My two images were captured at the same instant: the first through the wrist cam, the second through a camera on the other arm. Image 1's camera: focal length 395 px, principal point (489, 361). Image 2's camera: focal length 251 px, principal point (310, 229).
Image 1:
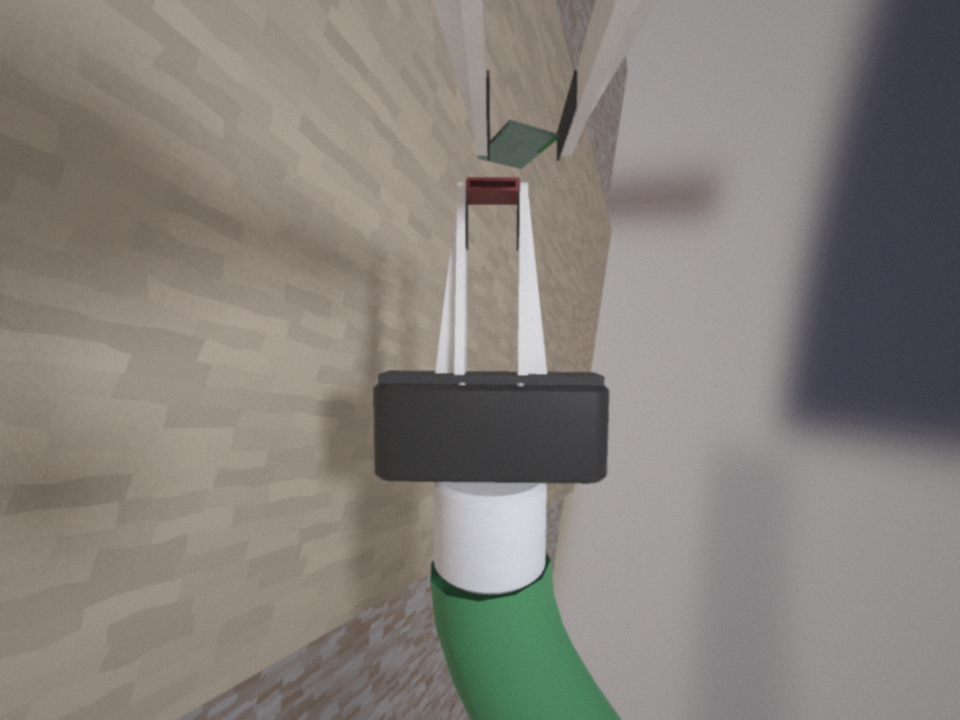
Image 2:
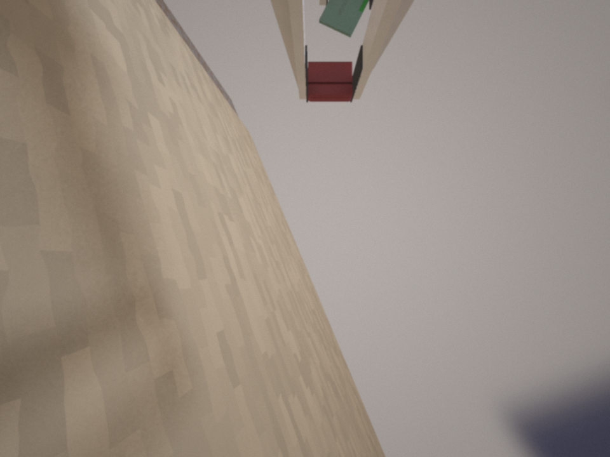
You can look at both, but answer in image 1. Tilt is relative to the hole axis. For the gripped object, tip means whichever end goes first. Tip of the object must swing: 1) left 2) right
2
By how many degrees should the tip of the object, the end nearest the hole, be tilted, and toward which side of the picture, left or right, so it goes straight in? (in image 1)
26.2° to the right
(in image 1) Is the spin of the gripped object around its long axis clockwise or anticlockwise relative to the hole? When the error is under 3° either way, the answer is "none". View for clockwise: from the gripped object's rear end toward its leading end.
none
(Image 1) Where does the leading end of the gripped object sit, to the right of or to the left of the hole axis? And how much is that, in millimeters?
3.4 mm right
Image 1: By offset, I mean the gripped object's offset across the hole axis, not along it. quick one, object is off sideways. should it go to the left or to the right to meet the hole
to the left
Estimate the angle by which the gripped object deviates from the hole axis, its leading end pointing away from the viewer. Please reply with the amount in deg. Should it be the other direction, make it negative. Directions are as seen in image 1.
-1.0
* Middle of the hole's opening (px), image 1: (492, 183)
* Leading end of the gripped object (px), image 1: (499, 162)
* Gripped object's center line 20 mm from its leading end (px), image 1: (520, 142)
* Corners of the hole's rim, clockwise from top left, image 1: (469, 180), (516, 180), (516, 187), (469, 187)
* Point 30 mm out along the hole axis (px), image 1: (492, 157)
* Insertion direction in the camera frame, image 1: [0.01, -0.04, 1.00]
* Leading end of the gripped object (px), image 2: (334, 29)
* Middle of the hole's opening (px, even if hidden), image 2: (329, 65)
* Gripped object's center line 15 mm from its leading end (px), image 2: (344, 10)
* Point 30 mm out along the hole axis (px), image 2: (329, 22)
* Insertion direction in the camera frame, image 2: [0.00, 1.00, -0.03]
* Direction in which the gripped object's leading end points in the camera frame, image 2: [-0.44, 0.90, -0.04]
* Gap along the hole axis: 25.3 mm
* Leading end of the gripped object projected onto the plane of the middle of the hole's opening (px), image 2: (334, 65)
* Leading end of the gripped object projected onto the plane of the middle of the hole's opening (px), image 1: (498, 183)
